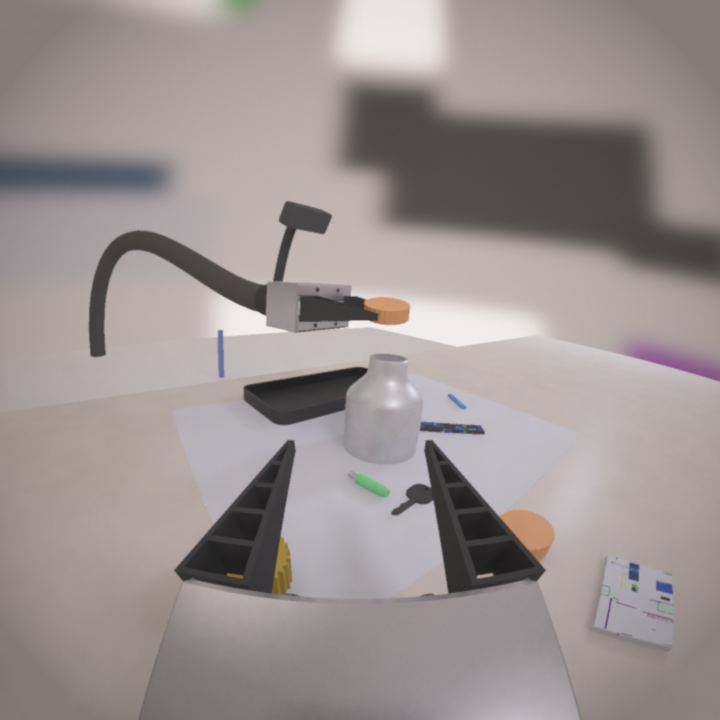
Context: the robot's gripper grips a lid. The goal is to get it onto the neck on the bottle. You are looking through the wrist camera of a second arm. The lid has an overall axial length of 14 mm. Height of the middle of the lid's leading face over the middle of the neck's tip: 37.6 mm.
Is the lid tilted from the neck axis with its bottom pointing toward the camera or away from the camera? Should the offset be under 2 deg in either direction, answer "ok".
Away
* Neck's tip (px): (389, 357)
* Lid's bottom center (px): (386, 317)
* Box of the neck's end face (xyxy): [370, 353, 408, 362]
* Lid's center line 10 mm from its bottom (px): (387, 307)
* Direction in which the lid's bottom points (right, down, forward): [-0.04, 0.89, 0.46]
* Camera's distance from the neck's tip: 32.0 cm
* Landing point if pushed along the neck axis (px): (383, 353)
